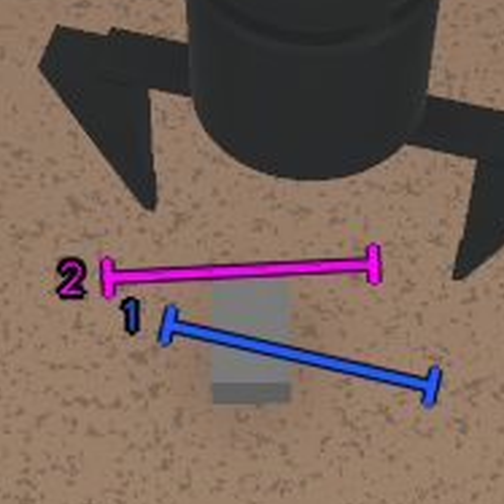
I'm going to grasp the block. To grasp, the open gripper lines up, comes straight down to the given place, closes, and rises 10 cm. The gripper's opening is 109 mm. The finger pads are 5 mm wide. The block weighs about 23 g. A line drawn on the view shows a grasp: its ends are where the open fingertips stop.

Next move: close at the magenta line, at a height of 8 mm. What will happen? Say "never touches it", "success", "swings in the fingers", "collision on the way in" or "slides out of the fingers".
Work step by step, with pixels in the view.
Open fingertips: (107, 277) and (373, 264)
Way in: clear.
Between the pads: nothing. They close 7 mm to the side of it.
Answer: never touches it
